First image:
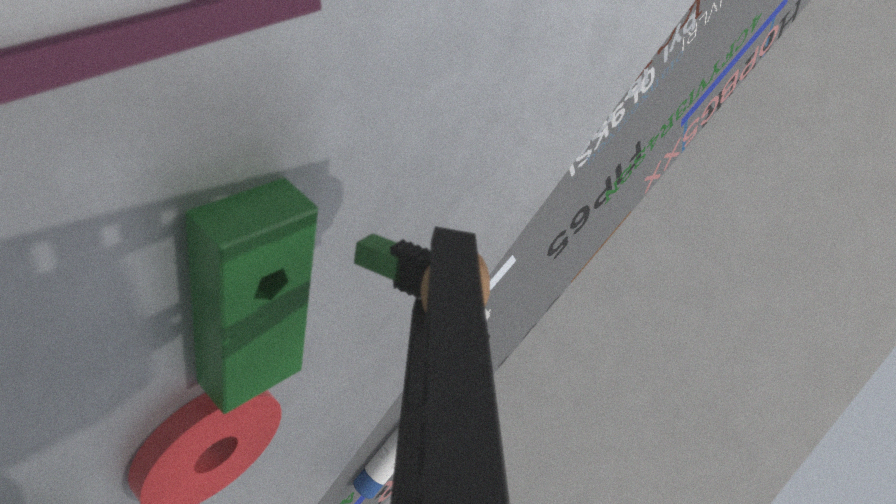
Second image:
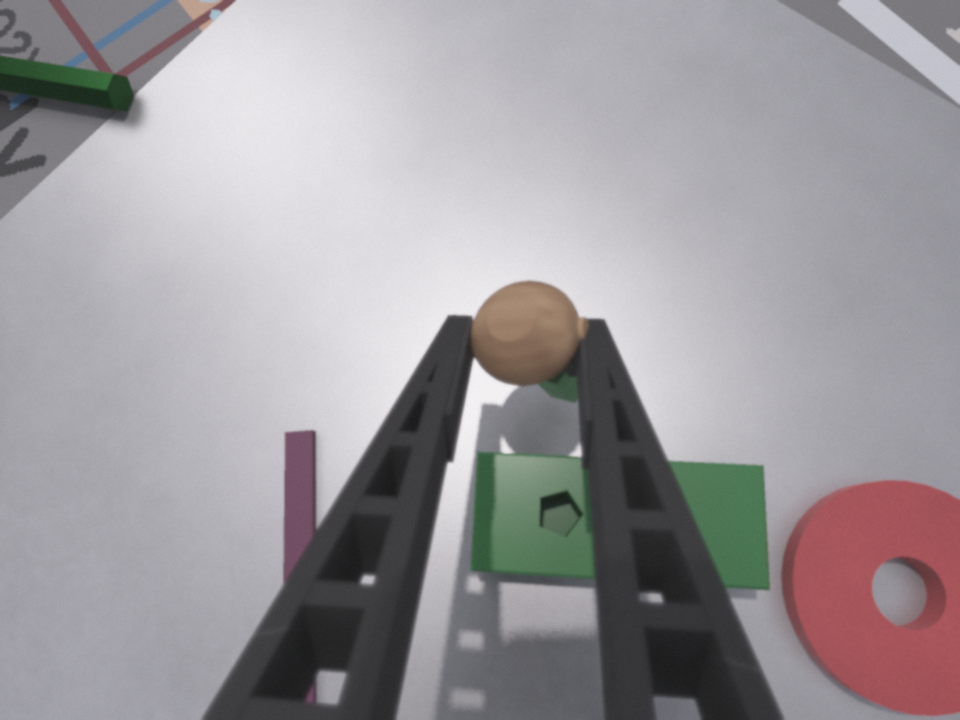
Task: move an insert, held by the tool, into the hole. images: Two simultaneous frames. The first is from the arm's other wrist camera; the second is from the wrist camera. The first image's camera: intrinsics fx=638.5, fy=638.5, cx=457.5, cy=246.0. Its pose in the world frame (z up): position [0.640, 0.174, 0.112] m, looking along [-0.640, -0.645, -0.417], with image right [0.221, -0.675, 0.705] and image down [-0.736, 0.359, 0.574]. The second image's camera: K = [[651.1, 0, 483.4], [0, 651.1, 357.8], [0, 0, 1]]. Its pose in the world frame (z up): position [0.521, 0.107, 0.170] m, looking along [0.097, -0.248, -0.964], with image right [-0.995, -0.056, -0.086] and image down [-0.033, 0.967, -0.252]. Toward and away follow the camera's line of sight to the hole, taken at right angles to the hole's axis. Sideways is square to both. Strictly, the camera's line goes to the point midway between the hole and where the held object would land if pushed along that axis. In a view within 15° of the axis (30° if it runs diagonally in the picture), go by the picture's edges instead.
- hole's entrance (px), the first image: (271, 285)
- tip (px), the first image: (365, 250)
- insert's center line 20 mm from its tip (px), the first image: (418, 272)
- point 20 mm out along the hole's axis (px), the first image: (319, 334)
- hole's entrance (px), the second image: (559, 512)
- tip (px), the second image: (569, 383)
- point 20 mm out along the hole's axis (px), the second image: (561, 510)
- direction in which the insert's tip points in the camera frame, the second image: [0.38, 0.34, 0.86]
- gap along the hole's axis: 1.7 mm
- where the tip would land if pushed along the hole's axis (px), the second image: (568, 385)
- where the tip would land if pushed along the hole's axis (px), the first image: (361, 247)

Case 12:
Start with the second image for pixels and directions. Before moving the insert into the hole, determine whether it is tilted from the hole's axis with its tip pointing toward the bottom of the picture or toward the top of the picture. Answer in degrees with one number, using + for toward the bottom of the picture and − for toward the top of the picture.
+6

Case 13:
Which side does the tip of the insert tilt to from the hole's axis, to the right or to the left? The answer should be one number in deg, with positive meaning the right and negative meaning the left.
+17

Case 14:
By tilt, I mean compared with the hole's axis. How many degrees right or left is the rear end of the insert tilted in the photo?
17° left.

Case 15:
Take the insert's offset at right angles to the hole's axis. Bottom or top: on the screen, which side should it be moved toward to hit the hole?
bottom

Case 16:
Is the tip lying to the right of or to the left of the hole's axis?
right

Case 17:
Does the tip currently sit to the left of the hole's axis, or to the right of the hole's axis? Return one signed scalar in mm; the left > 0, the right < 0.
-3.2

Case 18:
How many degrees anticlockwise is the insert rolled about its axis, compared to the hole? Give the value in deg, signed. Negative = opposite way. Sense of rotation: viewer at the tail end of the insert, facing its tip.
+1

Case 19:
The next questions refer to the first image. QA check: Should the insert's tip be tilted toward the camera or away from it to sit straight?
The tip should be tilted 12° toward the camera.

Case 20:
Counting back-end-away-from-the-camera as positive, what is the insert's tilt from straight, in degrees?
-12 degrees
